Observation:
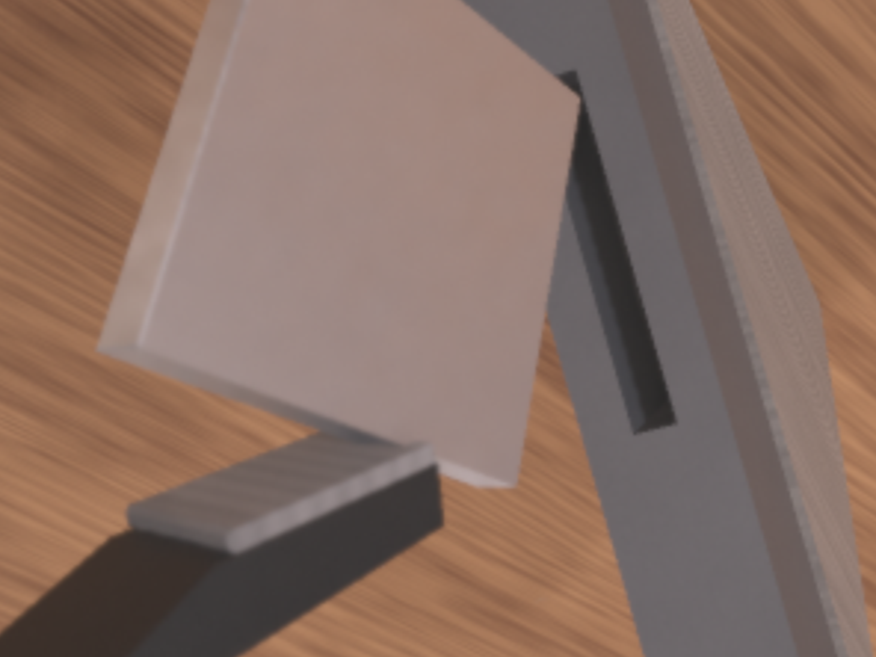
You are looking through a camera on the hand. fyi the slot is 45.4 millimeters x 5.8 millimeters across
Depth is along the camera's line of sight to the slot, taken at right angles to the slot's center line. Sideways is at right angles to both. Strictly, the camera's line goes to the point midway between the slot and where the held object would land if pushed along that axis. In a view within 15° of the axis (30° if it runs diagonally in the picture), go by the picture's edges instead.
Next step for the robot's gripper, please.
Tilt the held plate's rear end 33° down in the image and 9° toward the camera, pivoting on its leading end. Turn it 13° counterclockwise, as seen from its rear end. Shift the held plate 3.5 mm toward the camera. Then slide it straight in.
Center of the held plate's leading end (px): (532, 280)
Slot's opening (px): (604, 251)
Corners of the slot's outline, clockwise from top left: (532, 82), (575, 69), (677, 424), (633, 435)
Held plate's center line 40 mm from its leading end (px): (260, 120)
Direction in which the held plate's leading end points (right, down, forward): [0.51, 0.43, 0.75]
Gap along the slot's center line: 18.1 mm
